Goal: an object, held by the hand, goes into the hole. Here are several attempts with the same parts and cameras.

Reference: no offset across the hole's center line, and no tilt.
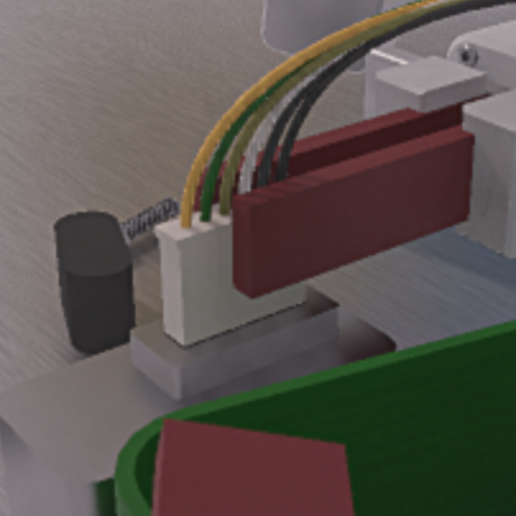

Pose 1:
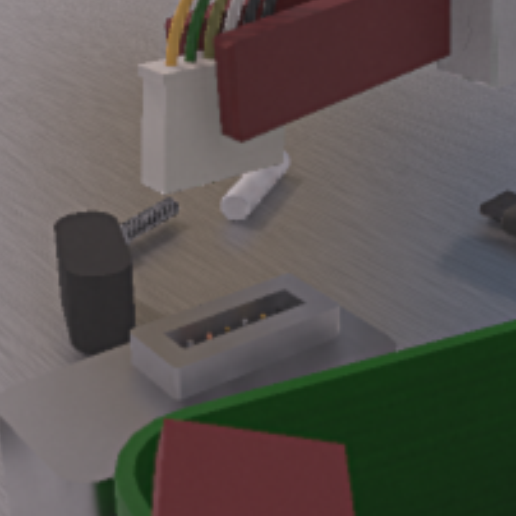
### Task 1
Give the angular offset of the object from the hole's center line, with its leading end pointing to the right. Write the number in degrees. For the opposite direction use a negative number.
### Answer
-3

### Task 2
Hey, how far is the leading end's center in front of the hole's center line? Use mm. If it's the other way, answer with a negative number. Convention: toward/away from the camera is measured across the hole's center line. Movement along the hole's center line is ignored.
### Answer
-5

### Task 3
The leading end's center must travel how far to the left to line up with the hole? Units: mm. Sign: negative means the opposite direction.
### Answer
-3

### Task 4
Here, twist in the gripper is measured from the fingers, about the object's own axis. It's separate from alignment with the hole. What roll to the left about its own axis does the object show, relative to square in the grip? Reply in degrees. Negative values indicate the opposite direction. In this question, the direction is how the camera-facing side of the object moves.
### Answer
0
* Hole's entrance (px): [236, 317]
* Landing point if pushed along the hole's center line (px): [217, 304]
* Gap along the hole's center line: 28 mm

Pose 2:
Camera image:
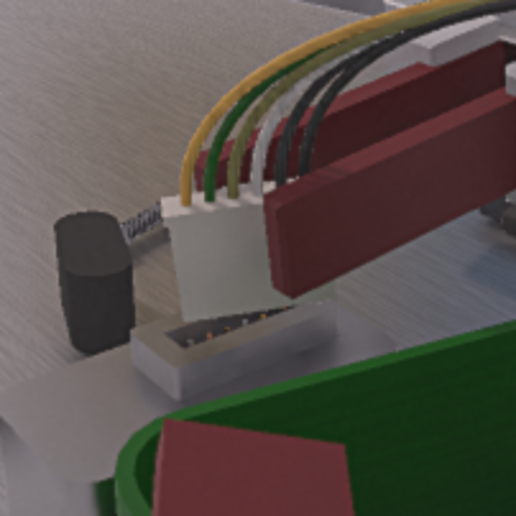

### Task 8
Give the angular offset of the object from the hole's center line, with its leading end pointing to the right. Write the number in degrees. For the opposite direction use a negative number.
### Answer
5

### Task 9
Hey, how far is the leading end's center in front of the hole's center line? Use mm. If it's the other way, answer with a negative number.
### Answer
6

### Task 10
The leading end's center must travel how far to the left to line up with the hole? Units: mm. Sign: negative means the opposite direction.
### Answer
4

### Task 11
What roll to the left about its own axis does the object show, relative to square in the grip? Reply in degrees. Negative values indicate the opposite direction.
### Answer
30
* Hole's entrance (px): [236, 317]
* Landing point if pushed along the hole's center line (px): [258, 333]
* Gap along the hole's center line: 7 mm

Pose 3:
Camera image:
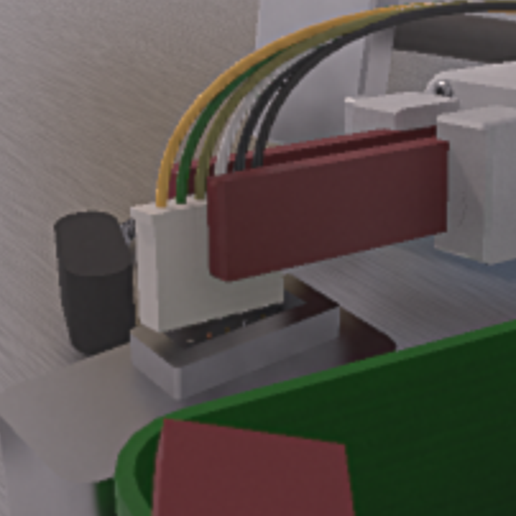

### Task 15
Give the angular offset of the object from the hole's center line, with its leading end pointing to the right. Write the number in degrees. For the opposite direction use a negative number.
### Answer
0

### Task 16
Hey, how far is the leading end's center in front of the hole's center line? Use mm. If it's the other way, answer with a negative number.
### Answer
2

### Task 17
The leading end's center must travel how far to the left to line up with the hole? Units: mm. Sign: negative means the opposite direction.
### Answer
-4

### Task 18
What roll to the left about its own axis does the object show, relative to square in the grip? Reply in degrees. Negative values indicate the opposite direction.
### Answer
0
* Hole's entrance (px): [236, 317]
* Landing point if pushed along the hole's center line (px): [213, 322]
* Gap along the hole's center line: 2 mm

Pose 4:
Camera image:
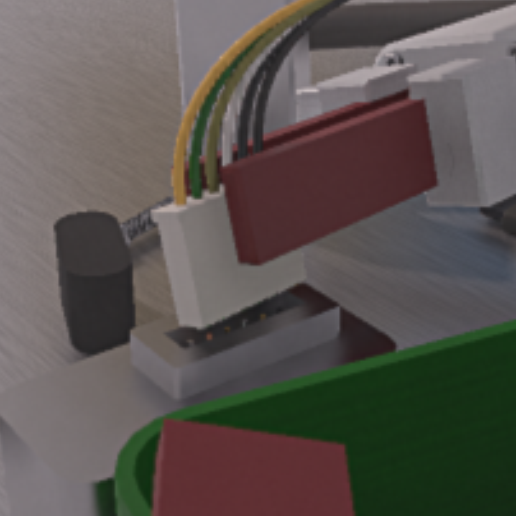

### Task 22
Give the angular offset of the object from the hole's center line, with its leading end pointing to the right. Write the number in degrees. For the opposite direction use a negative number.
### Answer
10

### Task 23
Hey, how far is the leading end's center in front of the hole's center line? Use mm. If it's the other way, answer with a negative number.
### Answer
-1

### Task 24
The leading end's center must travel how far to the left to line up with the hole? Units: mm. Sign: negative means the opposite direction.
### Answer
2

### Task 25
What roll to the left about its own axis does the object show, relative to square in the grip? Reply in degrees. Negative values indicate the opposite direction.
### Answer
0
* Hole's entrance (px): [236, 317]
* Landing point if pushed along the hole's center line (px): [244, 314]
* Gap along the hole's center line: 3 mm

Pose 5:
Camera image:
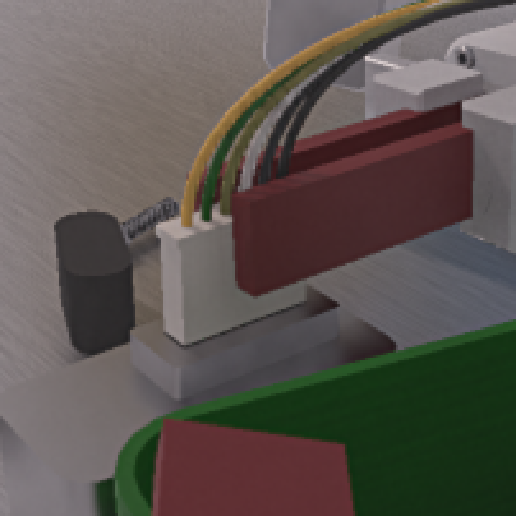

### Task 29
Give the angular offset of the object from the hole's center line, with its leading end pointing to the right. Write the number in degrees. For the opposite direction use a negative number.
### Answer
0

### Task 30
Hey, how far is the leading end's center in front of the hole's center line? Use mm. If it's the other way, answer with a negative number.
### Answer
0

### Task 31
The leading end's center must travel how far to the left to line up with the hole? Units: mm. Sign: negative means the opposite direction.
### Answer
0

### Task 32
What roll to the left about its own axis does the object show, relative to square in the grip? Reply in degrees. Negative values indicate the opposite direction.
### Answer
0
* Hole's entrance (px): [236, 317]
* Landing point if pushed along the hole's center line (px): [236, 317]
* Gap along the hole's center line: 0 mm

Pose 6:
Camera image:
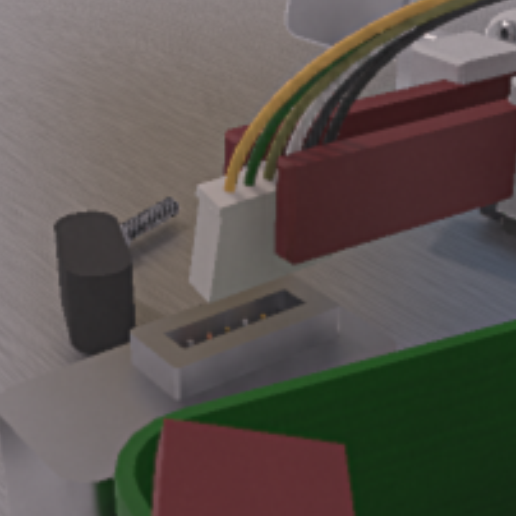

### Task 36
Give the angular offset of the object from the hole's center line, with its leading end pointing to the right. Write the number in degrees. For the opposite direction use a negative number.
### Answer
-8

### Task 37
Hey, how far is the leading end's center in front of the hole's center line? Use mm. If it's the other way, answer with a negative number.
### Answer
0

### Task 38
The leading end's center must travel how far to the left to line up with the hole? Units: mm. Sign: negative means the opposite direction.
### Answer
5

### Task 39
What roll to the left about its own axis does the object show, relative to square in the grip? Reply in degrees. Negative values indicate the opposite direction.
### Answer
0
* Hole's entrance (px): [236, 317]
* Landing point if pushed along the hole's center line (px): [261, 316]
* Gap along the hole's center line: 10 mm

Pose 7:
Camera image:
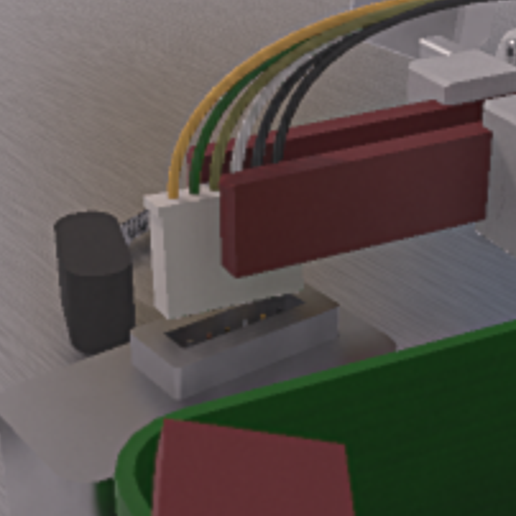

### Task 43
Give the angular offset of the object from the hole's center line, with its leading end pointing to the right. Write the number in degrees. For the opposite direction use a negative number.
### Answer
1

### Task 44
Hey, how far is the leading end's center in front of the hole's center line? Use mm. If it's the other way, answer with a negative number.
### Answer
-2

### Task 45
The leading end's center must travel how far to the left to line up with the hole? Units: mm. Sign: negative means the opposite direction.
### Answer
-1

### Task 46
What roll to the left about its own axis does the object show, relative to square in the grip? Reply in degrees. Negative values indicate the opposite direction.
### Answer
0
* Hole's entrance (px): [236, 317]
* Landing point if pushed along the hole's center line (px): [230, 313]
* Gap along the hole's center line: 3 mm
